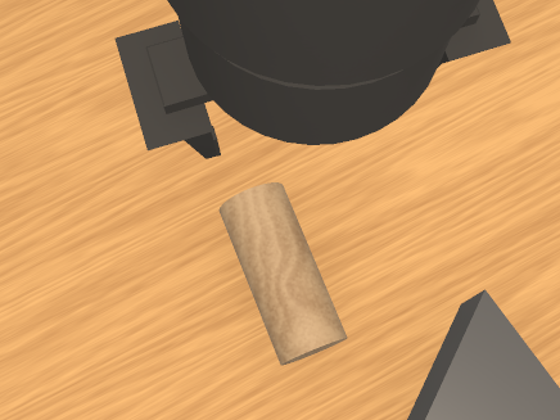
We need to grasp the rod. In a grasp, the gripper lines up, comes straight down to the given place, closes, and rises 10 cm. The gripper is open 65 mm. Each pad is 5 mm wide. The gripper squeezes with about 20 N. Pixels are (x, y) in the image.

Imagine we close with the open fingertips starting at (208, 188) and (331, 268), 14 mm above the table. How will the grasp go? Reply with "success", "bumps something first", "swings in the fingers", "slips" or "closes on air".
slips
